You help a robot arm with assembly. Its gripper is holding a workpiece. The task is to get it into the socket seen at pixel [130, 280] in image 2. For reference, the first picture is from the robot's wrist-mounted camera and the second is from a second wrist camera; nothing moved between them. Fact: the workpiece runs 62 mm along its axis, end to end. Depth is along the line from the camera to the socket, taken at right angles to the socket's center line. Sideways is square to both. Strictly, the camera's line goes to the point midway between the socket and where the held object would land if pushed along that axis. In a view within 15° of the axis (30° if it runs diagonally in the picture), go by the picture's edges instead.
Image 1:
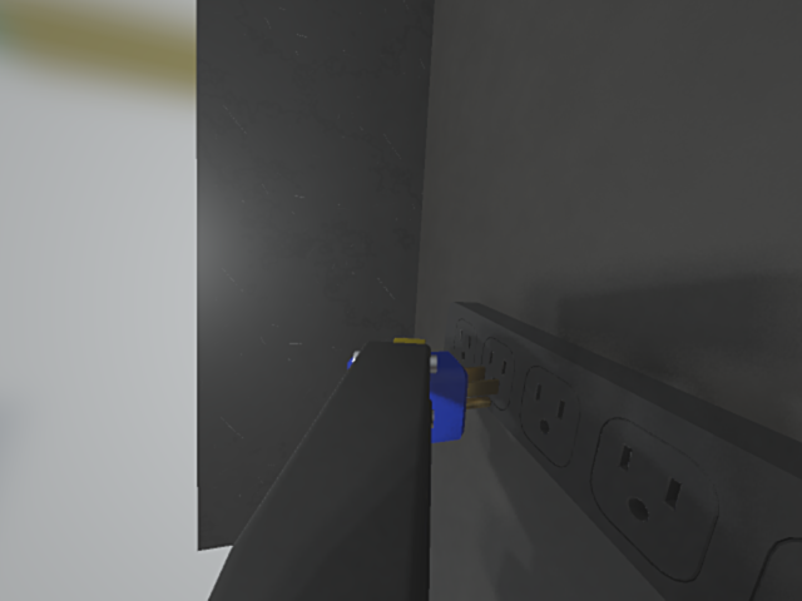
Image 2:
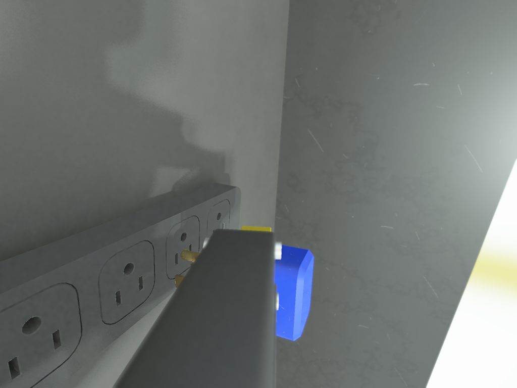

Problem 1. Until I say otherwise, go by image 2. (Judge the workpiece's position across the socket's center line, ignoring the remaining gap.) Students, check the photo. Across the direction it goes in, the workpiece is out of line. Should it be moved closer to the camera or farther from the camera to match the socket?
Closer
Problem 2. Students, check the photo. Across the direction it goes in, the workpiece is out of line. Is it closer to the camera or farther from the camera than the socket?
Farther
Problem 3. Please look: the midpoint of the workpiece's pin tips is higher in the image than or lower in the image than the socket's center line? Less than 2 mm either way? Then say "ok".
Higher
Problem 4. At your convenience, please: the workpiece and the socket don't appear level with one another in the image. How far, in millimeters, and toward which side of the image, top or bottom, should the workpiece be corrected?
Toward the bottom, 14 mm
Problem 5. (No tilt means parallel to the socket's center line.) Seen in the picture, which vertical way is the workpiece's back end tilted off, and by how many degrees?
Up, 4.0°
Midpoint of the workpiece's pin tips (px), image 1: (490, 389)
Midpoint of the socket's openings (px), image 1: (546, 413)
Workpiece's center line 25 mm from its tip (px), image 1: (437, 394)
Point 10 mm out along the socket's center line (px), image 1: (524, 414)
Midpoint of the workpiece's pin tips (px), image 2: (183, 265)
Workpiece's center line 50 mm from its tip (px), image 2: (279, 287)
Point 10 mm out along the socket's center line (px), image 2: (147, 287)
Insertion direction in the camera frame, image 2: [-0.92, -0.18, 0.35]
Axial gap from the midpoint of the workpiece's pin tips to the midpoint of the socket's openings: 12 mm
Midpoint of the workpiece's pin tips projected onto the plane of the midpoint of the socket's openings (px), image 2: (163, 258)
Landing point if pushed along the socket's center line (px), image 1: (514, 388)
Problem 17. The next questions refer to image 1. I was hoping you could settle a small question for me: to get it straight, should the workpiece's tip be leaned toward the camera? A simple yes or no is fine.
No
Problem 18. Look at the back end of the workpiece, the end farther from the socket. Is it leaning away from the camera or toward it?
Away
